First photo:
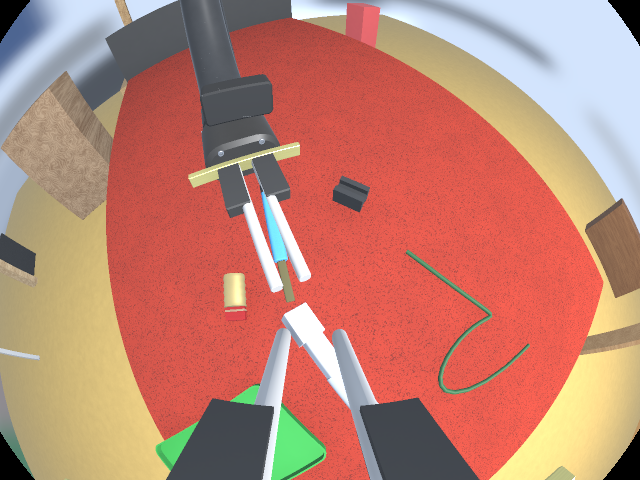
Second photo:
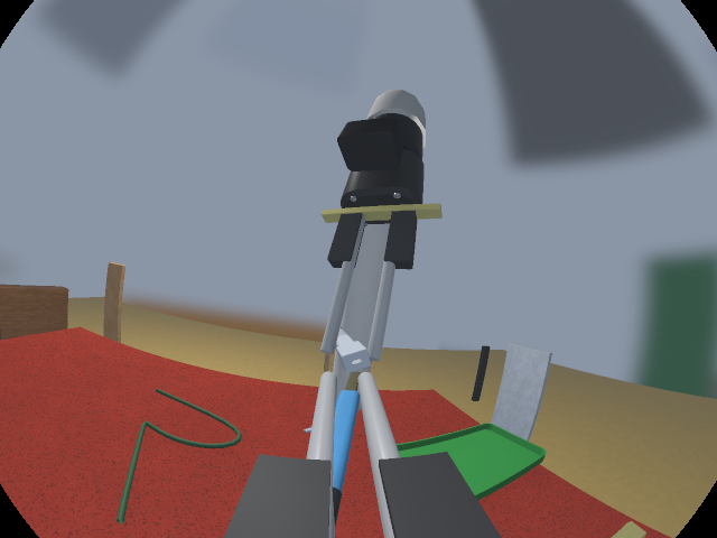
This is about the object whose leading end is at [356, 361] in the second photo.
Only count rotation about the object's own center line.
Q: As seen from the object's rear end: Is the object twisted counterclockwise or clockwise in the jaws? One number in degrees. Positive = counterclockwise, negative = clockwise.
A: -16
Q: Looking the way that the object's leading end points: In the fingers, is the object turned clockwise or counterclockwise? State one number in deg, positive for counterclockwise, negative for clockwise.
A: -16
